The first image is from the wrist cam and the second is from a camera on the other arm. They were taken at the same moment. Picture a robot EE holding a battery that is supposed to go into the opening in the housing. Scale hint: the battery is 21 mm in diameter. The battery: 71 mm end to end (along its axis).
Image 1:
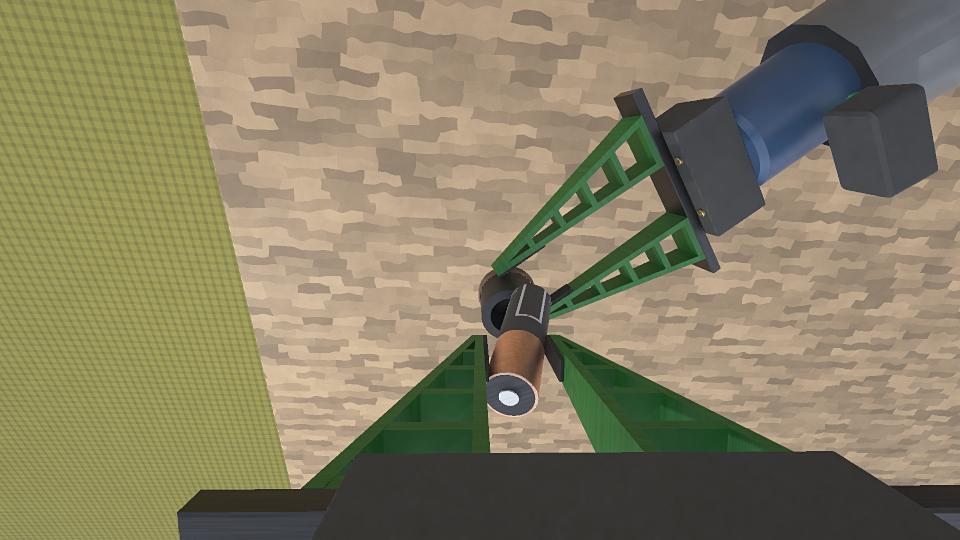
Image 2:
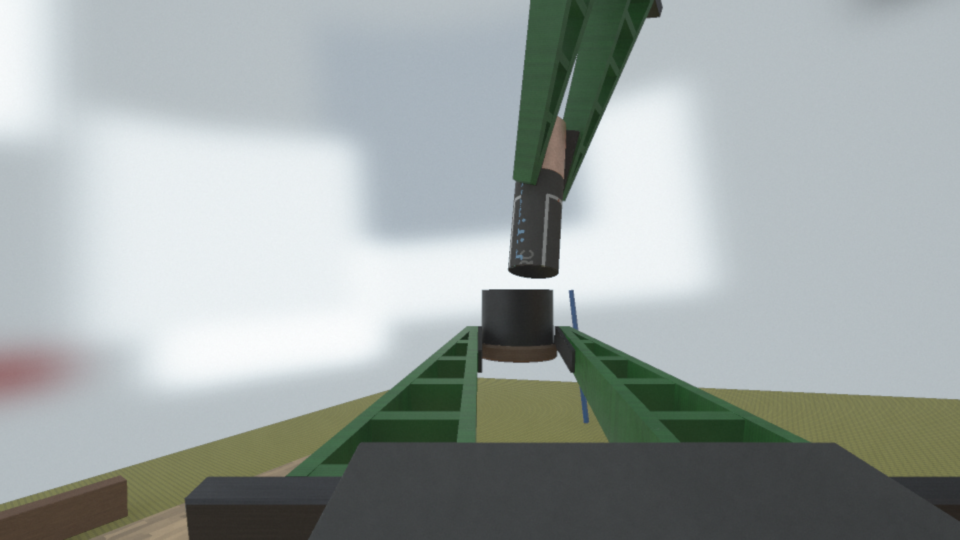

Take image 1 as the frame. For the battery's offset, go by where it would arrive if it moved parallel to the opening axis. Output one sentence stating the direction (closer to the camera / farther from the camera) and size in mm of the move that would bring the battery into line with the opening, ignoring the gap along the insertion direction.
Move it 10.1 mm farther from the camera.

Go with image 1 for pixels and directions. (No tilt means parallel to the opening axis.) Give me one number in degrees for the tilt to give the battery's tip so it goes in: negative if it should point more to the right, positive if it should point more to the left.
+13°

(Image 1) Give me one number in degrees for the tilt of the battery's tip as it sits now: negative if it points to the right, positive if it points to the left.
-13°

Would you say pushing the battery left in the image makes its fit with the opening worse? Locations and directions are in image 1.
No

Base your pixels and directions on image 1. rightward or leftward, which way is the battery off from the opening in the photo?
rightward
